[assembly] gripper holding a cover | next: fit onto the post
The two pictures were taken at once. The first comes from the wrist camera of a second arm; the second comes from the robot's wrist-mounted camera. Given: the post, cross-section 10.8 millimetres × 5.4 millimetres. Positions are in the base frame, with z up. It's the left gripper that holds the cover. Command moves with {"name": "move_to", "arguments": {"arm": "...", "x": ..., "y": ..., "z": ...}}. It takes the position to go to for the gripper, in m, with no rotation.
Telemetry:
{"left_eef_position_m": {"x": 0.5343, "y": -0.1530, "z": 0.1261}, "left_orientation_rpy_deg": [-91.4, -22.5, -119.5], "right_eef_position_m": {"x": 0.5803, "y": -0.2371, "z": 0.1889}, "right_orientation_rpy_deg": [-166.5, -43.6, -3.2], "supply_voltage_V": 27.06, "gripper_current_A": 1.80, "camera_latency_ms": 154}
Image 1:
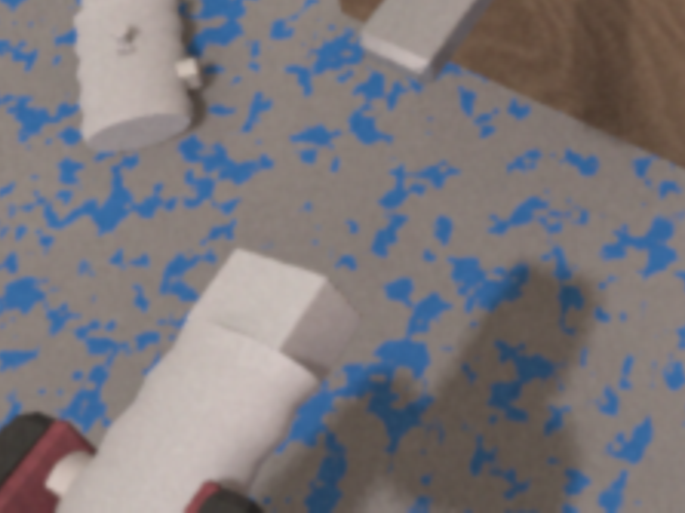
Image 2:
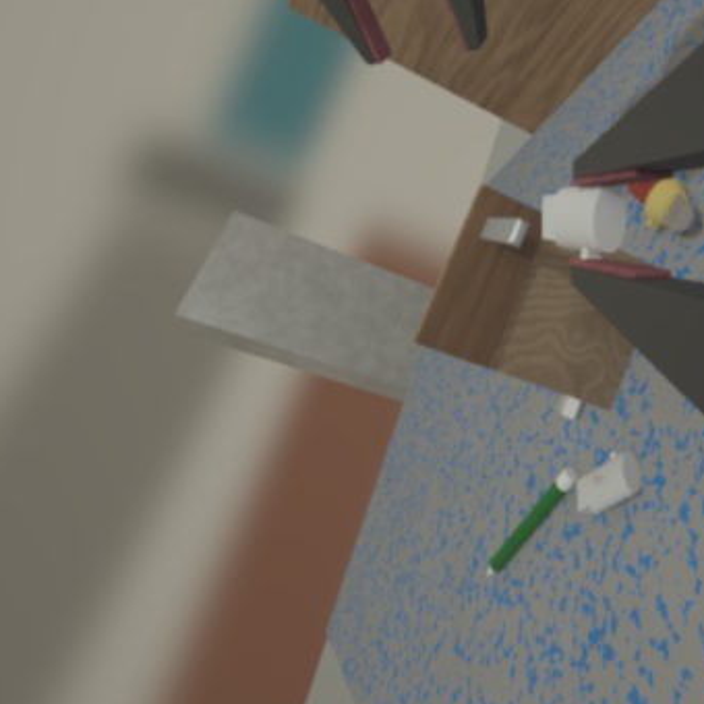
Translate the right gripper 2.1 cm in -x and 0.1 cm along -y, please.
{"name": "move_to", "arguments": {"arm": "right", "x": 0.5593, "y": -0.2381, "z": 0.1889}}
